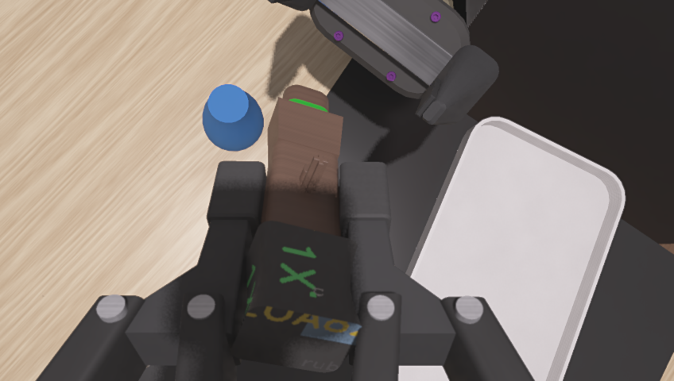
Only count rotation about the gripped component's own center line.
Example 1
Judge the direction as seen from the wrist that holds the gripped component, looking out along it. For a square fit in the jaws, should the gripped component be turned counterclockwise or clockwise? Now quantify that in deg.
counterclockwise, 20 deg

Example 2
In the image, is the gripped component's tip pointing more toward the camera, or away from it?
away

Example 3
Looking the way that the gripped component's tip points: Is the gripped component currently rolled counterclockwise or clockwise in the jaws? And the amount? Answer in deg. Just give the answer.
clockwise, 20 deg
